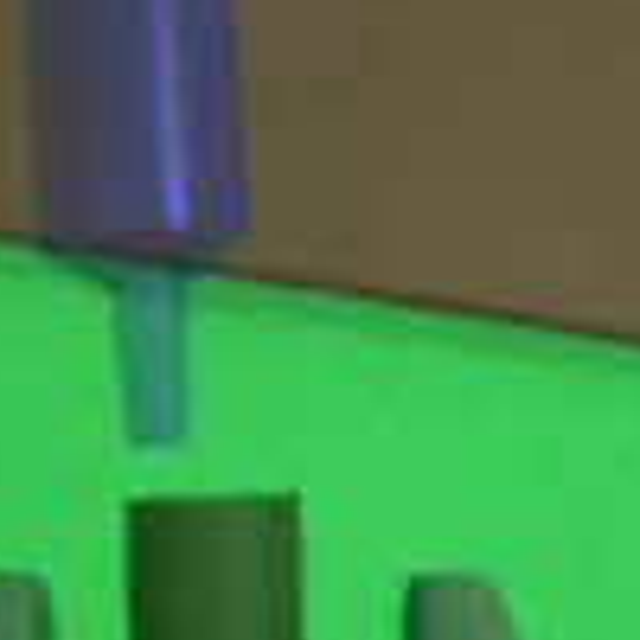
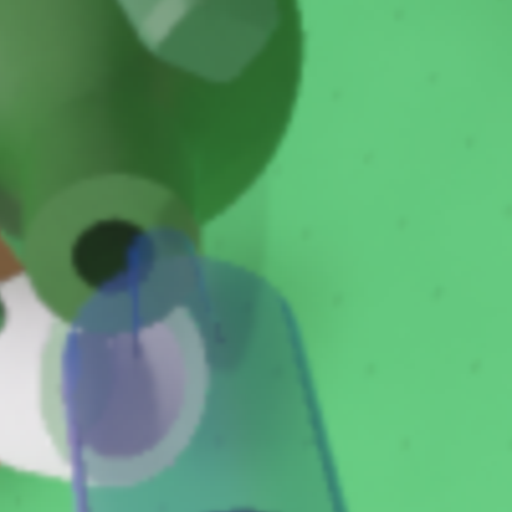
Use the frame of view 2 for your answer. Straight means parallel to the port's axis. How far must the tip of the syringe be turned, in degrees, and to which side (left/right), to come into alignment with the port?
2 degrees, right

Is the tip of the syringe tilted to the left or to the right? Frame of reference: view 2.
The tip is tilted to the left.

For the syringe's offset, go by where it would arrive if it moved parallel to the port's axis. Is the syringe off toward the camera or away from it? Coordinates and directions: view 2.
toward

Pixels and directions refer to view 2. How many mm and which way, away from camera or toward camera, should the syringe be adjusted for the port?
1.9 mm away from the camera.

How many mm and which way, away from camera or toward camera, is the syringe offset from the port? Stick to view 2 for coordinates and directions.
1.9 mm toward the camera.

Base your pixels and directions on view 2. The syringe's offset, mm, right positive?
3.5 mm

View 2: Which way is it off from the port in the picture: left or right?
Right

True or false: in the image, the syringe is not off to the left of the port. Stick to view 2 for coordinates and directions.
True
